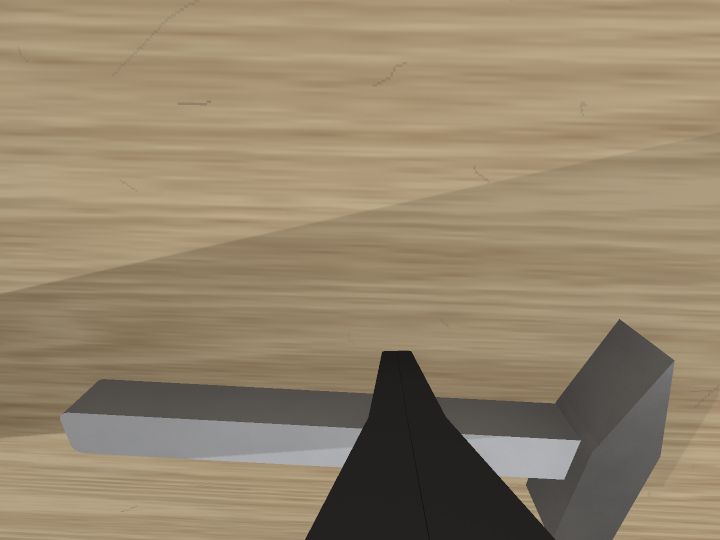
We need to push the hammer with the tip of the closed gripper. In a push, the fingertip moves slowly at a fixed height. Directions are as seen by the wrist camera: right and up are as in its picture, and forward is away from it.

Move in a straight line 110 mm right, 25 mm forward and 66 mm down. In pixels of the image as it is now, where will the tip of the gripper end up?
[603, 471]

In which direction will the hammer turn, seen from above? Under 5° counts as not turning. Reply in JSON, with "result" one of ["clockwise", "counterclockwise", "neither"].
{"result": "neither"}

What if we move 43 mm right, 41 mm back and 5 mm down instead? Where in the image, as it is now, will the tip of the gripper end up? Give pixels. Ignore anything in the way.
[547, 405]

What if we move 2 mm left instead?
[392, 354]
